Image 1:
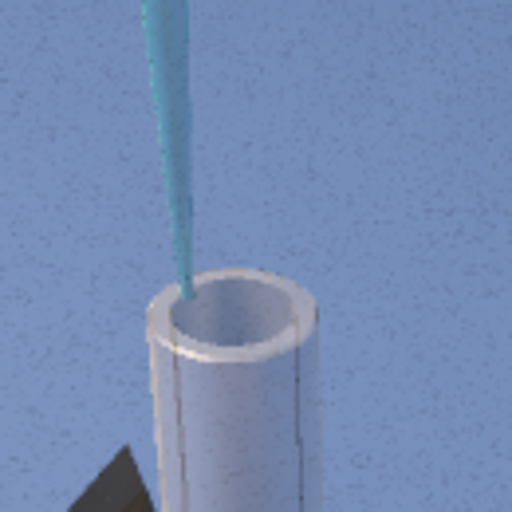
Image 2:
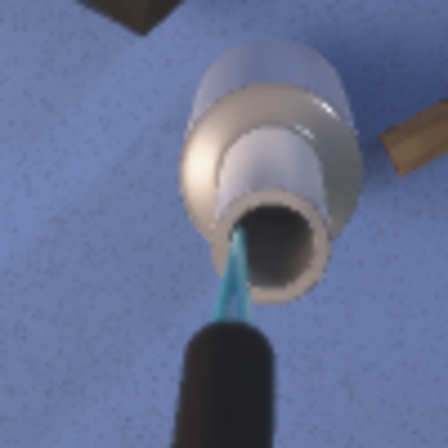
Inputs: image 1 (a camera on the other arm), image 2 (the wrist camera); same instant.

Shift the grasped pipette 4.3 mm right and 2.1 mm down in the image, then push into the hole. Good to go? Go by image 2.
No. Tilt the grasped pipette's tail end 4.1° up in the image, pivoting on its tip. Then make that move, and push it straight in.
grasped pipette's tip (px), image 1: [187, 298]
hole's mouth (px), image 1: [233, 311]
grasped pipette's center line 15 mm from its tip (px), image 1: [176, 159]
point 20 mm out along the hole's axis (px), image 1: [223, 115]
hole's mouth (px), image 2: [271, 246]
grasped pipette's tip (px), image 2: [239, 231]
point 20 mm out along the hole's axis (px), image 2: [271, 279]
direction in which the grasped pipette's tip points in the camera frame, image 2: [0.06, -0.37, 0.93]
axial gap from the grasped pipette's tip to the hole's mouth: 0.2 mm
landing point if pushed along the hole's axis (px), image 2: [239, 230]
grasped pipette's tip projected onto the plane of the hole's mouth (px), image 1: [187, 299]
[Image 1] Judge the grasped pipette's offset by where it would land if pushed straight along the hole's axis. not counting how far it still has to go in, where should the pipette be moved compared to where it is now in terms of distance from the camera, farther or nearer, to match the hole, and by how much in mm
nearer, 2.4 mm
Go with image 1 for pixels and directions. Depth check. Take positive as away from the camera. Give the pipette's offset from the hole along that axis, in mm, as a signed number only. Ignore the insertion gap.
+2.4
